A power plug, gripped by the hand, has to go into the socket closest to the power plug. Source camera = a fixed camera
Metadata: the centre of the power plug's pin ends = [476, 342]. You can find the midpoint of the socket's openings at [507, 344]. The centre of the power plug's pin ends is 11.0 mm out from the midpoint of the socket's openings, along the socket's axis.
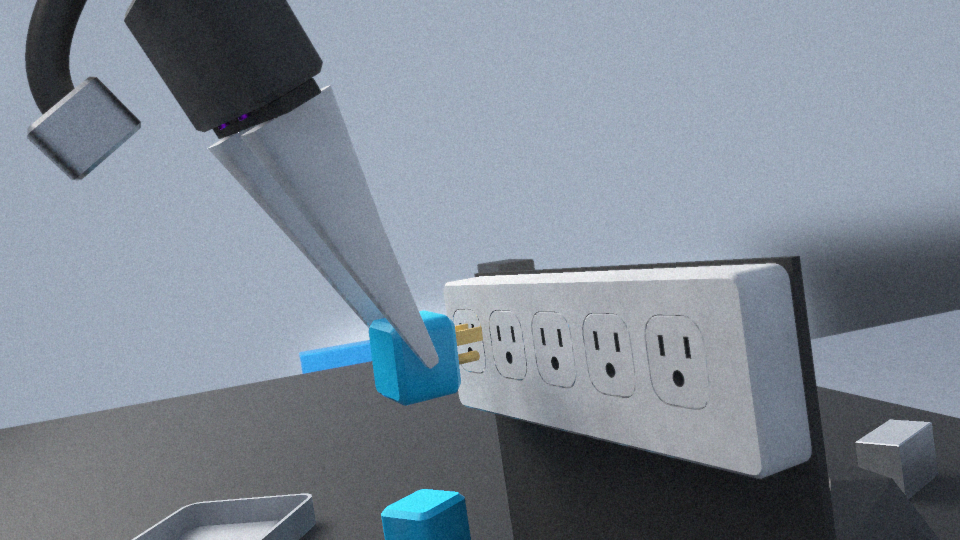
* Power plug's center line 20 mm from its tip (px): [437, 351]
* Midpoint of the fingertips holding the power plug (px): [416, 359]
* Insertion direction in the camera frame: [0.87, -0.15, 0.48]
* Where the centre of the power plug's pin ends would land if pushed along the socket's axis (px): [496, 338]
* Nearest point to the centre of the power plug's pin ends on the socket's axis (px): [486, 349]
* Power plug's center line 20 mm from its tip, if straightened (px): [437, 351]
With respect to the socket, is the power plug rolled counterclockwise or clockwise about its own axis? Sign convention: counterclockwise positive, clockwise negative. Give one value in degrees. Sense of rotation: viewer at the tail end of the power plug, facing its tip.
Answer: -5
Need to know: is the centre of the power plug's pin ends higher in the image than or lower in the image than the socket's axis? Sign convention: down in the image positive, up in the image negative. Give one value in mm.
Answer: -4.1
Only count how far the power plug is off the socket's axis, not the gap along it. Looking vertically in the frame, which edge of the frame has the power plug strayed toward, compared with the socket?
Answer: The top edge
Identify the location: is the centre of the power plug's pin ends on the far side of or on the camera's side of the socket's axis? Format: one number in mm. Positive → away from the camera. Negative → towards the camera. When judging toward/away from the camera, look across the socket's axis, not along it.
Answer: 8.1
